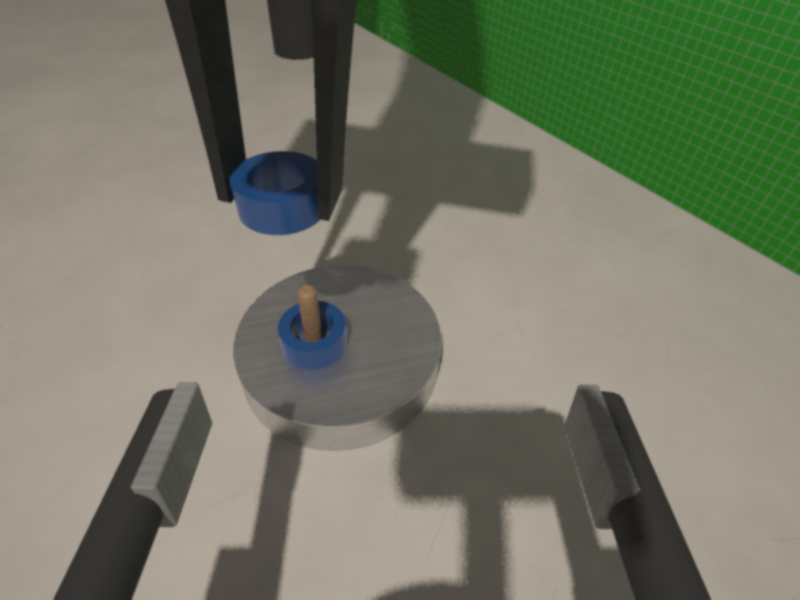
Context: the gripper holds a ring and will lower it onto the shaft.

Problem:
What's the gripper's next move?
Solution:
It's lined up and straight, so guide it straight on.
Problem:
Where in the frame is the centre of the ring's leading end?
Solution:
(283, 208)
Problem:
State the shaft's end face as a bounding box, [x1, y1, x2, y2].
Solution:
[300, 285, 312, 293]
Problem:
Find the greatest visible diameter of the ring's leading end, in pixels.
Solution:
89
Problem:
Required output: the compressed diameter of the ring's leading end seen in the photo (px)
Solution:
52
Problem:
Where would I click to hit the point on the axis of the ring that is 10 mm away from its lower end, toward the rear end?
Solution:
(279, 183)
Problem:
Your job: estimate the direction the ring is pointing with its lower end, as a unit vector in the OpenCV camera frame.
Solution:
[-0.03, 0.69, 0.73]
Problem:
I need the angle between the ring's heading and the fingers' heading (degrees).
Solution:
4
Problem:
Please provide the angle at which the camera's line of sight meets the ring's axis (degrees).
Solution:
54
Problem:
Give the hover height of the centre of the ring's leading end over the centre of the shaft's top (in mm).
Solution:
43.9
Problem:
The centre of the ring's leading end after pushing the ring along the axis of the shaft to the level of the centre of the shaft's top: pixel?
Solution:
(298, 295)
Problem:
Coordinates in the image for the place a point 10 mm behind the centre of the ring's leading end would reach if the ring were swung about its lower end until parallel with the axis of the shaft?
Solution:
(278, 183)
